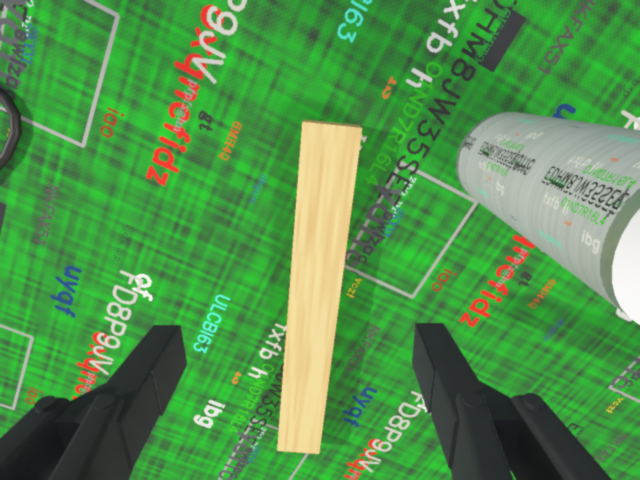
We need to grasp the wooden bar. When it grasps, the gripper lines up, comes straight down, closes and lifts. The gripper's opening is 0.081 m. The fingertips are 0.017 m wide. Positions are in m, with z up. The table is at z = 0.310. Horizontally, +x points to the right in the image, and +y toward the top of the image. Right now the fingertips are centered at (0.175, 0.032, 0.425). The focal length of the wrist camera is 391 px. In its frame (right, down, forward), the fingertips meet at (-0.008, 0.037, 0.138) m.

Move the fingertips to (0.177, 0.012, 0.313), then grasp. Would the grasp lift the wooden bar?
Yes.

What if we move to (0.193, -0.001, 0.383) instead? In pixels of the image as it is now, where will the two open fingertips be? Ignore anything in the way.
(257, 347) and (425, 345)

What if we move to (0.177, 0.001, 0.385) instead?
(223, 345) and (393, 344)

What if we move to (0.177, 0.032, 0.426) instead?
(188, 346) and (419, 345)

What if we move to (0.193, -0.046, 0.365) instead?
(267, 392) and (410, 391)

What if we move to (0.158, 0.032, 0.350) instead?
(198, 257) and (350, 256)

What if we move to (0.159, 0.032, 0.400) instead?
(164, 306) and (360, 304)

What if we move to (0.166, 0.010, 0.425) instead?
(168, 392) and (384, 391)
